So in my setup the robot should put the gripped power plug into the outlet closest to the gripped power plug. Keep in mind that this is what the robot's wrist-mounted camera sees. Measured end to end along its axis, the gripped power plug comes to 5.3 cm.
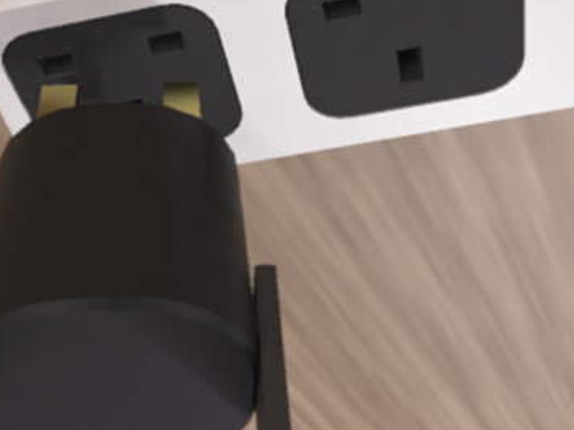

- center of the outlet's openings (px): (125, 90)
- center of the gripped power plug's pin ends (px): (123, 127)
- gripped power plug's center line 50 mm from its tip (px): (111, 375)
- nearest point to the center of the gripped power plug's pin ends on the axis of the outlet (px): (122, 122)
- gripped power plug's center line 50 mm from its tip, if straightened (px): (98, 381)
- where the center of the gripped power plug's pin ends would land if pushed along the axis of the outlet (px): (126, 95)

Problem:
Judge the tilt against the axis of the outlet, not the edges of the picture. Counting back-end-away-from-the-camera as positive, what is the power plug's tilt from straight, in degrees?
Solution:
-2 degrees

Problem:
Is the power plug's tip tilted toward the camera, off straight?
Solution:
No.

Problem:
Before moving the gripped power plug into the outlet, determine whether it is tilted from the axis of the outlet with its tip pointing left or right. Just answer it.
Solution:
left

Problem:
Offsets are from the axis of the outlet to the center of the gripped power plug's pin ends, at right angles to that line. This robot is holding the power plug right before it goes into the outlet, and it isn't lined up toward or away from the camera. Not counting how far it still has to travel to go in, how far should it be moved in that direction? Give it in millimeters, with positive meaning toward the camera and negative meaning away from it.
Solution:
+1.3 mm

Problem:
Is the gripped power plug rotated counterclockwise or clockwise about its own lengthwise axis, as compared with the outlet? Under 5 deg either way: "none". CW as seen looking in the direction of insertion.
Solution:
clockwise

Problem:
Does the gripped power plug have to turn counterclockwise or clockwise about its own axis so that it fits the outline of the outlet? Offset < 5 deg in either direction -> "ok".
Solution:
counterclockwise
